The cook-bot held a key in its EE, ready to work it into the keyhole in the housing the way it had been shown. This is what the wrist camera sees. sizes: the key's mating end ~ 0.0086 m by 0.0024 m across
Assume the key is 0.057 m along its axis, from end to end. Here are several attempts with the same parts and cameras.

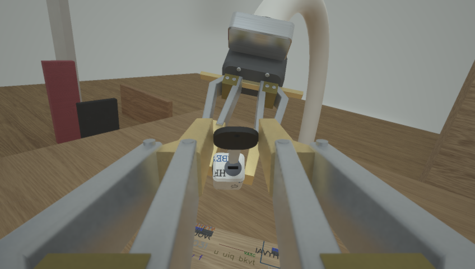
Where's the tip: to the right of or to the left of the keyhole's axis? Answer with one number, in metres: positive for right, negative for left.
-0.002
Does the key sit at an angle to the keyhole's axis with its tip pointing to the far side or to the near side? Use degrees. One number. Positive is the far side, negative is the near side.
0
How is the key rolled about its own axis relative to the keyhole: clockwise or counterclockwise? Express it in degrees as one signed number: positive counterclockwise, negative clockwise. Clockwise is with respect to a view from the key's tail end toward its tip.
0
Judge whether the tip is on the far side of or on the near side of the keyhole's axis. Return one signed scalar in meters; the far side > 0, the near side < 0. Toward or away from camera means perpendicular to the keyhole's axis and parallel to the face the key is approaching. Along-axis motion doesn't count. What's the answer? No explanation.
-0.002
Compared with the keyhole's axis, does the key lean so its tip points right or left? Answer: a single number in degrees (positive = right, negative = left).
0
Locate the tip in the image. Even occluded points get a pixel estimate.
[232, 162]
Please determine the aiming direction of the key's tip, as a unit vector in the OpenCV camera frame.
[-0.07, 0.43, 0.90]

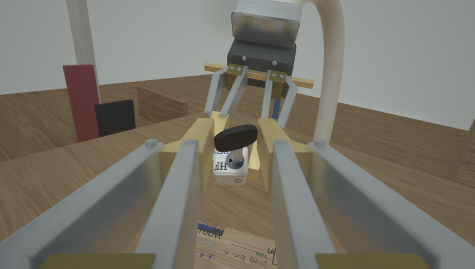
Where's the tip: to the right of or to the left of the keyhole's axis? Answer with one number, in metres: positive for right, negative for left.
0.001
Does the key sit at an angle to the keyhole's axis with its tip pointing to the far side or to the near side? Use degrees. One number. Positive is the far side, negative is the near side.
0
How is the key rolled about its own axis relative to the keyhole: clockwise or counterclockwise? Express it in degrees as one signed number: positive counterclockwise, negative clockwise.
17
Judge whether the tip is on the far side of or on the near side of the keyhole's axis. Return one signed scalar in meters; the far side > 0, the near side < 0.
-0.002
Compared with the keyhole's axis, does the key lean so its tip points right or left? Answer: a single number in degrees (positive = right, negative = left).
0
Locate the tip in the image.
[236, 162]
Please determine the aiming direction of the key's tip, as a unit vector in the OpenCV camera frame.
[-0.01, 0.42, 0.91]

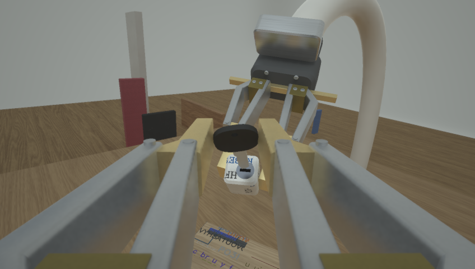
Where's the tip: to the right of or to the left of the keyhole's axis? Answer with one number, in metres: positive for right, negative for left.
-0.001
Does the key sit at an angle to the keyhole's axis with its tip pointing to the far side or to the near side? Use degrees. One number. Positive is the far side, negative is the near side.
-2
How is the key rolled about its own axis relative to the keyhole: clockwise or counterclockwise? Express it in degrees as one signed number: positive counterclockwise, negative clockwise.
13
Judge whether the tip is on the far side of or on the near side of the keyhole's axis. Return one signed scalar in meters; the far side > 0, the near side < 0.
-0.001
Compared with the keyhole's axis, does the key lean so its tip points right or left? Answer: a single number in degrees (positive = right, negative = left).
0
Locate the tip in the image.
[243, 167]
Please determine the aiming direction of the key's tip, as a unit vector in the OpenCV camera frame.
[0.13, 0.50, 0.86]

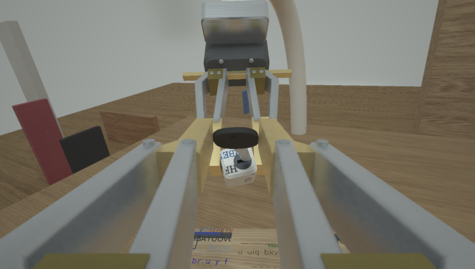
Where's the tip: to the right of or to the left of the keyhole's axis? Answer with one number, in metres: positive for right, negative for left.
0.002
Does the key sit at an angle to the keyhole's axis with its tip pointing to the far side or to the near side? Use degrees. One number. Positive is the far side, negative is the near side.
3
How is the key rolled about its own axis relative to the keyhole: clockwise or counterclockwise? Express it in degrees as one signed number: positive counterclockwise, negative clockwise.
-13
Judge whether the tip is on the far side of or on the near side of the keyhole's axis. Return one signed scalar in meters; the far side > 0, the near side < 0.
-0.001
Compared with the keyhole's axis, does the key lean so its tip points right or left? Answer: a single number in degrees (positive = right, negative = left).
10
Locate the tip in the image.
[245, 159]
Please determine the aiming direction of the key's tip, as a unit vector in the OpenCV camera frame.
[0.17, 0.38, 0.91]

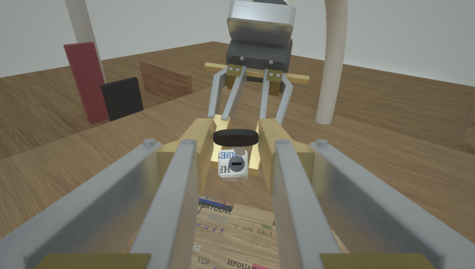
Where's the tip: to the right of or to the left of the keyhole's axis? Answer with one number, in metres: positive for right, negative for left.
0.004
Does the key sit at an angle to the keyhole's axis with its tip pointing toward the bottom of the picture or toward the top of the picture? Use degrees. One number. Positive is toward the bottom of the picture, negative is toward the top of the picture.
0
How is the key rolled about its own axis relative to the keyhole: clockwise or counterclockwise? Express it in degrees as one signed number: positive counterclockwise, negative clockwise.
-1
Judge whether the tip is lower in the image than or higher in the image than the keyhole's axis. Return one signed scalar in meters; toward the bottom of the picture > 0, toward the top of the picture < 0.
-0.002
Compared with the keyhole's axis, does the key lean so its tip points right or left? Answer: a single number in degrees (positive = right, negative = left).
1
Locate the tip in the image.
[239, 154]
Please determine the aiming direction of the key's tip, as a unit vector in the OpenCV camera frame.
[0.06, 0.29, 0.95]
